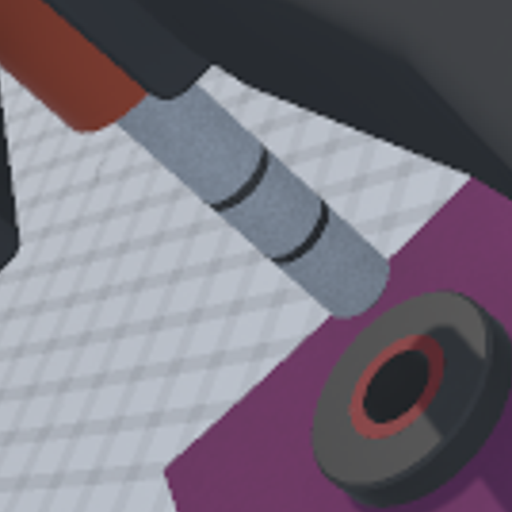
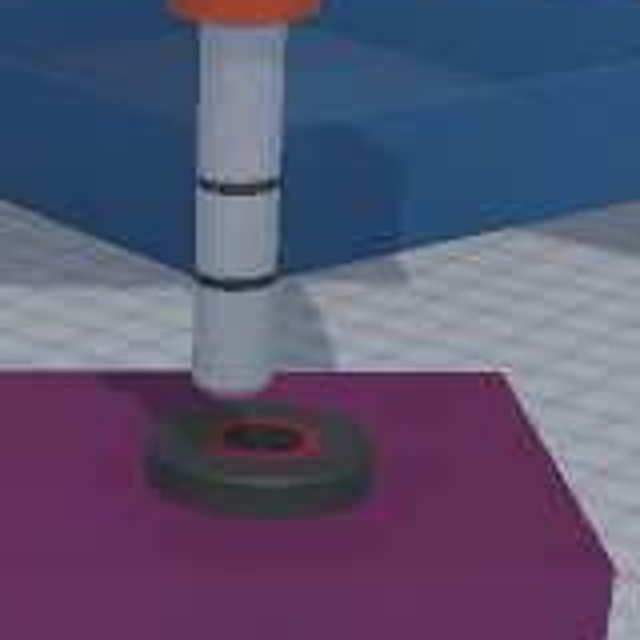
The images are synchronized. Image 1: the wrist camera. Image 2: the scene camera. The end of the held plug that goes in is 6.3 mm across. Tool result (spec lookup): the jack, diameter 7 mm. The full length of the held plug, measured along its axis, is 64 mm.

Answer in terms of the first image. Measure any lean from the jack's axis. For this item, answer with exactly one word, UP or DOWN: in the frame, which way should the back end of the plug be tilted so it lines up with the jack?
DOWN
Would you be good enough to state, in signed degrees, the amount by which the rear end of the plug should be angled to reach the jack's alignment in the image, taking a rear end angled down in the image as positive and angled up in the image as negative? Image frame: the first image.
+2°
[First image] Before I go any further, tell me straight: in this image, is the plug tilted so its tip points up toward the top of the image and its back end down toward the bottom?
No
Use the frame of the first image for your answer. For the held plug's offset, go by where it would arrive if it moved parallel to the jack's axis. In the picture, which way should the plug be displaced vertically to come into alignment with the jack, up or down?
Down
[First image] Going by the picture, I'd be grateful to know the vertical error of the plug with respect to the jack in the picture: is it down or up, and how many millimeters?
Up, 4.3 mm
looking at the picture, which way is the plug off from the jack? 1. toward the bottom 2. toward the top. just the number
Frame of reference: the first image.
2
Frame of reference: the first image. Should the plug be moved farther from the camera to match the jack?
No
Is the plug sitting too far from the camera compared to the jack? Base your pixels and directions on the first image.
Yes
